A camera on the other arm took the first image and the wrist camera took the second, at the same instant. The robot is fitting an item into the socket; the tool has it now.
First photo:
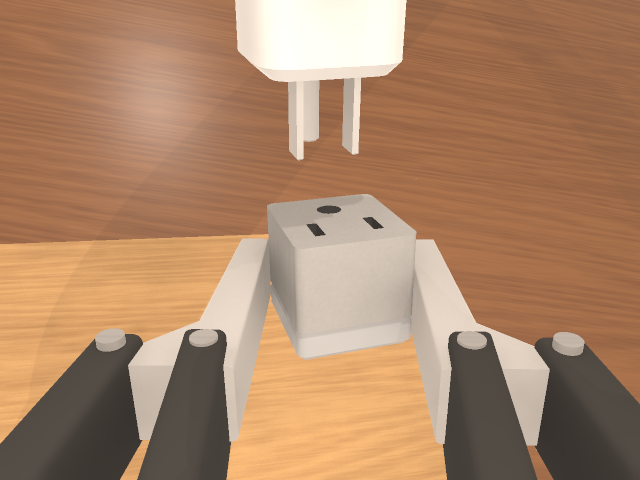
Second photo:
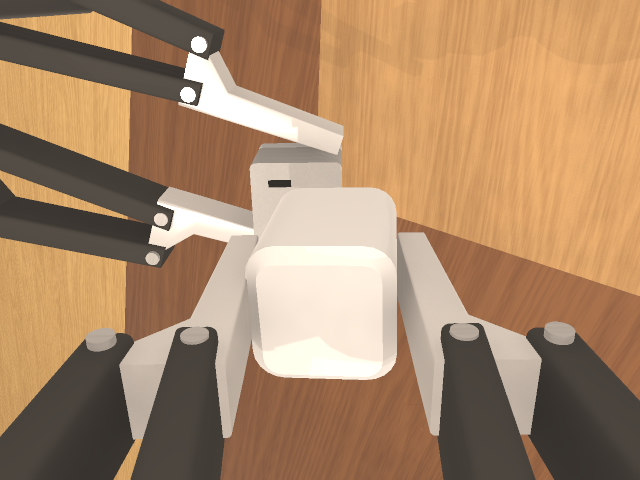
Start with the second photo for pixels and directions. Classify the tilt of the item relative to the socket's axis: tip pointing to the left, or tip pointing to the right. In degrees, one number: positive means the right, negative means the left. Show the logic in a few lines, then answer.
Tip at (343, 216)
50 mm back along its center line: (325, 298)
If it were straight, that would be at (344, 299)
The difference has a component of 18.6 px to the left
At about 4.65 px/mm, that's 18.6 / 4.65 = 4.0 mm
Its rear end leans asin(4.0 / 50) = 5° that way, so its tip points to the right
So: 5
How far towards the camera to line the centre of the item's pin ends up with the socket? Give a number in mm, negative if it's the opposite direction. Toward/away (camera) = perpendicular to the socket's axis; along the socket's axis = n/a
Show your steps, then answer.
The second photo: tip at (343, 216), socket at (296, 203)
The first photo: tip at (316, 146), socket at (337, 218)
Let g be the gap along the axis, d the offset away from the second photo's camera, and s the offset to the right in the second photo
s ≈ 14.4 mm
In the second photo it looks 1.0 mm out along the axis: 0.34 g + 0.93 d - 0.11 s = 1.0
In the first photo it looks 16.5 mm out along the axis: 0.94 g + 0.07 d + 0.34 s = 16.5
Solving: g = 12.5 mm, d = -1.8 mm
So: -1.8
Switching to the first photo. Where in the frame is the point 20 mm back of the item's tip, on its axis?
(317, 57)
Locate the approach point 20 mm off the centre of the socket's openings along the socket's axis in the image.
(337, 126)
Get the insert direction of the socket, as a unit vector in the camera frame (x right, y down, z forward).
[0.01, 0.92, 0.38]
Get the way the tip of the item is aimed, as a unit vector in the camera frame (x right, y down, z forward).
[-0.01, 0.89, 0.45]
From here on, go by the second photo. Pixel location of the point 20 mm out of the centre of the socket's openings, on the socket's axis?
(292, 227)
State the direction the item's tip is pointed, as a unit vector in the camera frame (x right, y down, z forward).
[0.11, -0.39, 0.91]
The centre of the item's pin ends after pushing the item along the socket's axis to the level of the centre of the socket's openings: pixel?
(343, 201)
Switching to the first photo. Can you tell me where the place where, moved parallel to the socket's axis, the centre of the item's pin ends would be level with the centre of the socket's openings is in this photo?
(317, 198)
